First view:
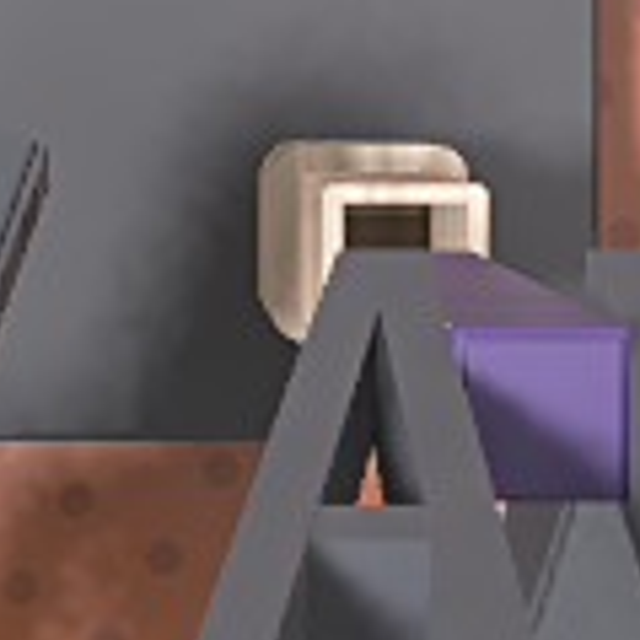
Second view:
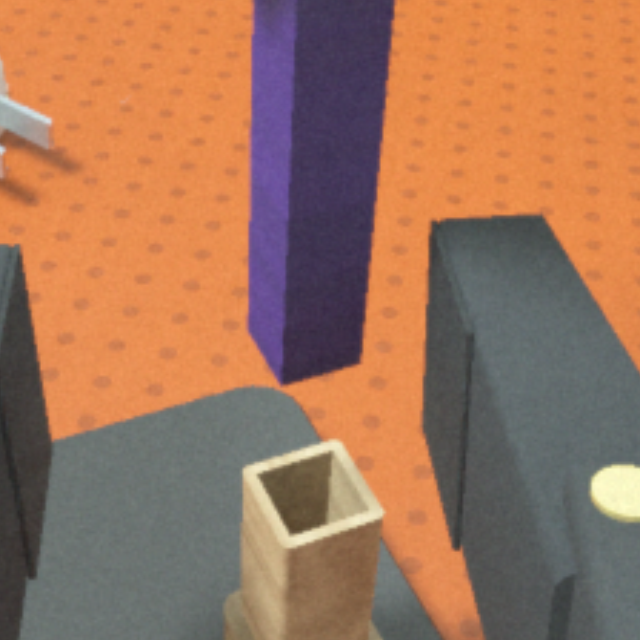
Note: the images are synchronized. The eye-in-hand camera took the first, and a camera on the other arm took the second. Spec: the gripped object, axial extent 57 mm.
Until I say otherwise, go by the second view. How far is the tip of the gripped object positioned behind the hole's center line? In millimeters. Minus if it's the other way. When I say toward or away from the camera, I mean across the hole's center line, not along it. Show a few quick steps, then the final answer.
Tip at (303, 351), hole at (312, 491)
Gap along the axis ≈ 22.1 mm
Pushed straight in, it lands at (295, 507)
Its miss has a component of 17.0 px toward the viewer
Scale that way ≈ 7.48 px/mm
Offset = 17.0 / 7.48 = 2.3 mm
=> -2.3

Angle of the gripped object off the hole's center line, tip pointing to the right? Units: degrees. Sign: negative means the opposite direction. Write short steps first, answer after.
Tip at (303, 351)
30 mm back along its center line: (318, 68)
If it were straight, that would be at (318, 68)
The difference has a component of 0.0 px to the left
At about 12.92 px/mm, that's 0.0 / 12.92 = 0.0 mm
Its back end leans asin(0.0 / 30) = 0° that way
=> 0
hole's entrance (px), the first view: (404, 265)
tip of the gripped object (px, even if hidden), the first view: (404, 310)
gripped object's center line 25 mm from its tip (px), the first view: (454, 348)
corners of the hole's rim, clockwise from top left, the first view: (341, 202), (468, 202), (468, 328), (341, 329)
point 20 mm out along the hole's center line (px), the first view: (439, 287)
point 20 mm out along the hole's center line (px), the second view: (321, 352)
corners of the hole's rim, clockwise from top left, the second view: (255, 473), (332, 449), (370, 510), (290, 537)
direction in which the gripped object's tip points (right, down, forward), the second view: [-0.02, 0.77, 0.64]
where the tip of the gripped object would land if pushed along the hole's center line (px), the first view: (369, 283)
